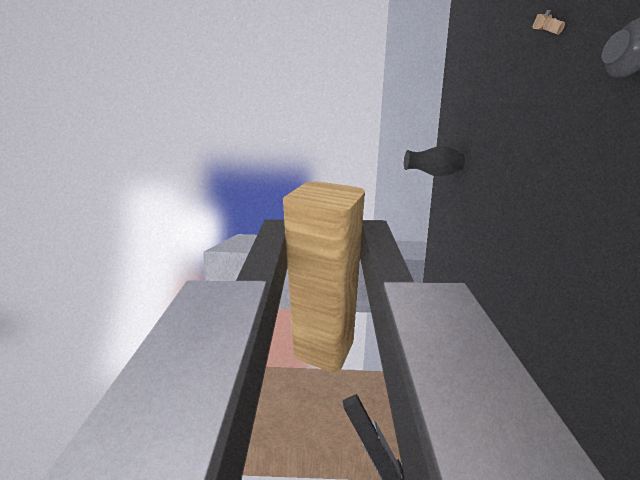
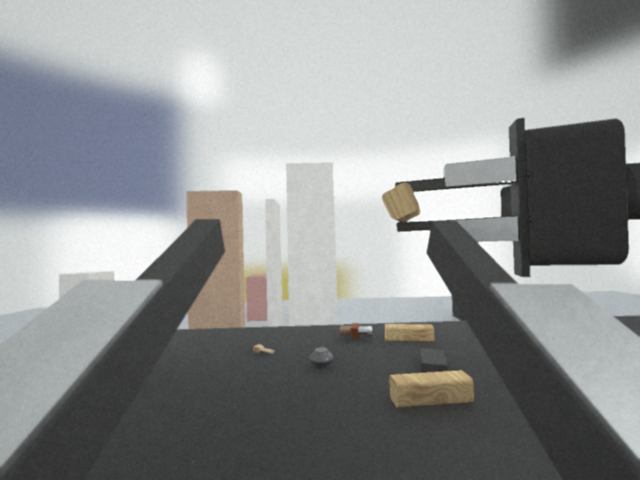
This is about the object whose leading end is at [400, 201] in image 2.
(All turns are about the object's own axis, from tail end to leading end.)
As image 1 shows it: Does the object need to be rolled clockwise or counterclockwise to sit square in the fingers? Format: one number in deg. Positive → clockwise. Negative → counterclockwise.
-23
